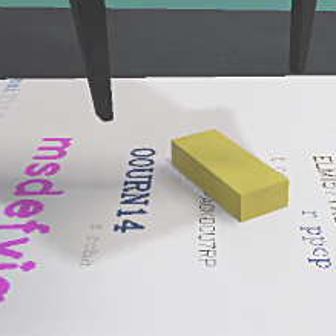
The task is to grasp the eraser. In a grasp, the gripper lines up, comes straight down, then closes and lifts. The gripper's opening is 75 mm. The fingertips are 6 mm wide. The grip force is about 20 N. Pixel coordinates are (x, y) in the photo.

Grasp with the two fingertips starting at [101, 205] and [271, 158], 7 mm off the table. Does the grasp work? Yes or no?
Yes
